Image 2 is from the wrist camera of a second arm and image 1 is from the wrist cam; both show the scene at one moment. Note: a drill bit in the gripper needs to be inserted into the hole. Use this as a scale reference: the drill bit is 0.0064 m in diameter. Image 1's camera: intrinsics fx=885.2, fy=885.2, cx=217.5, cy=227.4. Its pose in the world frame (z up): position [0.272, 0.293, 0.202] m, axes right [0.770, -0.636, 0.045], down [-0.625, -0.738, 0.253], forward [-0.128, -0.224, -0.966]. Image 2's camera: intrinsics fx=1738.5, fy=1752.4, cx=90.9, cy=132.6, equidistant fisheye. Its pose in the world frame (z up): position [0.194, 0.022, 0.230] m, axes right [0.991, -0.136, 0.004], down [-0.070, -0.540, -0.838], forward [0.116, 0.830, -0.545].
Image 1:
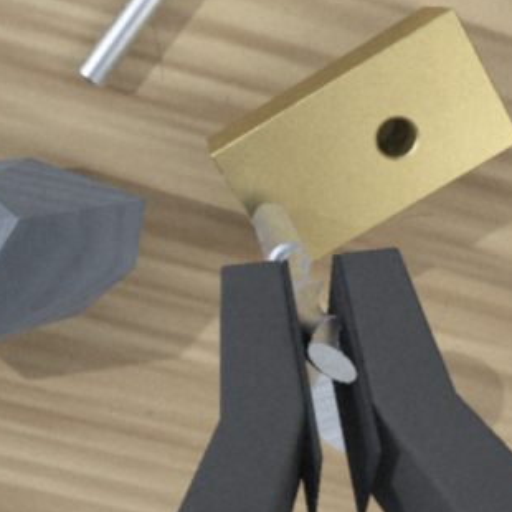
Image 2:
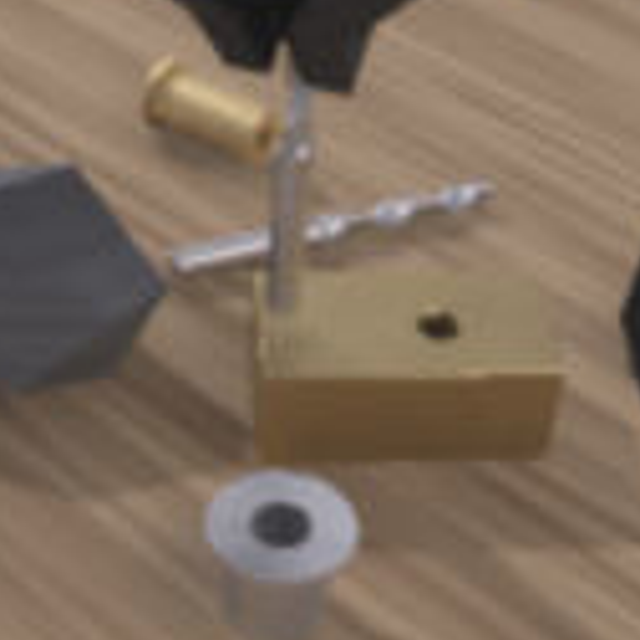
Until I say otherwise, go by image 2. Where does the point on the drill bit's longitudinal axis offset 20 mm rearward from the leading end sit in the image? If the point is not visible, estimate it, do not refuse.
(290, 209)
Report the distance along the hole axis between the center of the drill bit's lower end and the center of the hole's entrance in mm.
4 mm
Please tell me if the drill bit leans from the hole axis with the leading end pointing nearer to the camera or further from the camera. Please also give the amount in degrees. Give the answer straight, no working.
nearer, 2 deg
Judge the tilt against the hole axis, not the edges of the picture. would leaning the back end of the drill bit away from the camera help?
no
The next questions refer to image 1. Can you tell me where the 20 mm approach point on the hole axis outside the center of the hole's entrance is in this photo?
(425, 156)
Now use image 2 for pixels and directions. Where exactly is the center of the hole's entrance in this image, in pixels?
(439, 324)
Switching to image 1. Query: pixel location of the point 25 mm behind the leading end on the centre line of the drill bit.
(284, 251)
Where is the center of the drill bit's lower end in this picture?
(270, 218)
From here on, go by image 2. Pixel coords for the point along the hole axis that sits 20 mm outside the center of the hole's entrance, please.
(453, 233)
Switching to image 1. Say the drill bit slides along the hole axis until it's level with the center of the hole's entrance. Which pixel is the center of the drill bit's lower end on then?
(267, 213)
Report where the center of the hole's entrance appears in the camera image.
(397, 138)
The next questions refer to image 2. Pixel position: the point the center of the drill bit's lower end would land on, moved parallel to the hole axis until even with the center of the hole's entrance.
(280, 324)
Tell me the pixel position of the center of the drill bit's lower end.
(281, 306)
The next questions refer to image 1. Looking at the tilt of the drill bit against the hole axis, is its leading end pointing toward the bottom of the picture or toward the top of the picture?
down
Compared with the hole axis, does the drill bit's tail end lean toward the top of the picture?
yes
